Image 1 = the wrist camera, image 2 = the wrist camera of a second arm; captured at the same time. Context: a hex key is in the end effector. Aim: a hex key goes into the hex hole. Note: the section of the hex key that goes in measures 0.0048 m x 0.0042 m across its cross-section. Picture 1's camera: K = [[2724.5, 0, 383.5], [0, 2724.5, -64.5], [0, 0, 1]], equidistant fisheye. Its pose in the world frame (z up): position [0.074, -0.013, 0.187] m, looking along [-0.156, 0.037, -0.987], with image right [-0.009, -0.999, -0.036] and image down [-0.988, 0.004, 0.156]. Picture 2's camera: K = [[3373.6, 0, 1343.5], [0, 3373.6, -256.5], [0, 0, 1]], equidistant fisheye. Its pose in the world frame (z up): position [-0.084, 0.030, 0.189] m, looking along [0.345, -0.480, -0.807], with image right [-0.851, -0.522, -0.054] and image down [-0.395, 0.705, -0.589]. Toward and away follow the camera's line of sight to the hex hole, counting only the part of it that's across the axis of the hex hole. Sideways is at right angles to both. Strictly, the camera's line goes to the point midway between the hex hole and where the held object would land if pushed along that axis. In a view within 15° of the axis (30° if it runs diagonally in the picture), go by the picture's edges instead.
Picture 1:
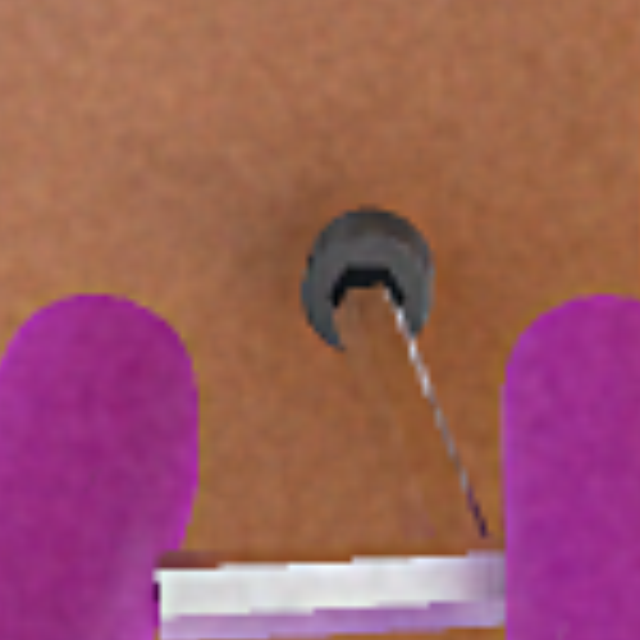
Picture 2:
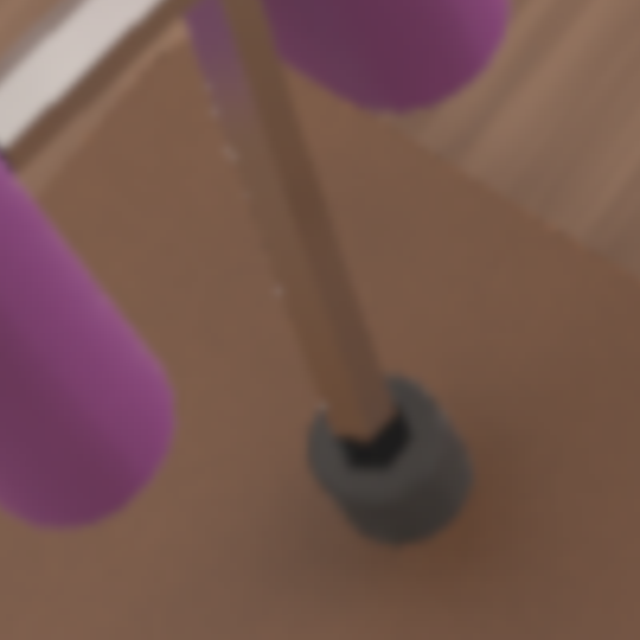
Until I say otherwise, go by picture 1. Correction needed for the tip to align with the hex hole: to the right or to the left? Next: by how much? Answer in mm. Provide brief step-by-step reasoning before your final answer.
Tip at (366, 314), hex hole at (366, 296)
Gap along the axis ≈ 3.7 mm
Pushed straight in, it lands at (369, 298)
Its miss has a component of 2.8 px to the right
Scale that way ≈ 14.35 px/mm
Offset = 2.8 / 14.35 = 0.2 mm
=> left, 0.2 mm
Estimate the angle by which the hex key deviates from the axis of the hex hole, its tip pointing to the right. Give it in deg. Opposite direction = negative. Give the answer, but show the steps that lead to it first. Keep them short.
Tip at (366, 314)
30 mm back along its center line: (423, 474)
If it were straight, that would be at (345, 464)
The difference has a component of 79.3 px to the right
At about 17.28 px/mm, that's 79.3 / 17.28 = 4.6 mm
Its rear end leans asin(4.6 / 30) = 9° that way, so its tip points to the left
=> -9
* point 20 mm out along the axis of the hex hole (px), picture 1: (353, 387)
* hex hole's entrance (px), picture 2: (373, 436)
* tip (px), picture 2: (359, 410)
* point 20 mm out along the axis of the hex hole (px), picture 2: (271, 290)
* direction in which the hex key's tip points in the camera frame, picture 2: [-0.05, 0.68, 0.73]
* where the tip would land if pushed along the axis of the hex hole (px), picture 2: (377, 435)
